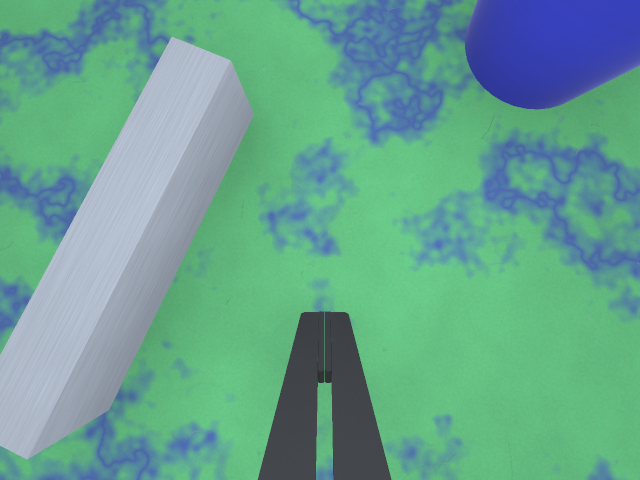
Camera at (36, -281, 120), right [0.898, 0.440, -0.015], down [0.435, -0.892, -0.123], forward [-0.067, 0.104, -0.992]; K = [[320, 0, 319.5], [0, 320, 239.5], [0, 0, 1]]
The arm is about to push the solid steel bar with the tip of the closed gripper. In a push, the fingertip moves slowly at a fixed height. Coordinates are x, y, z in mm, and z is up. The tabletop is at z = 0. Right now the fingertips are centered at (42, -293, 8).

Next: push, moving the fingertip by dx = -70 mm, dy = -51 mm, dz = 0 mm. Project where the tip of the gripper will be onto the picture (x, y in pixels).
(75, 362)

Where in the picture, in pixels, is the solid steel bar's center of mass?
(137, 238)

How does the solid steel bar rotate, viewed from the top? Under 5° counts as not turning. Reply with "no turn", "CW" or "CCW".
CW
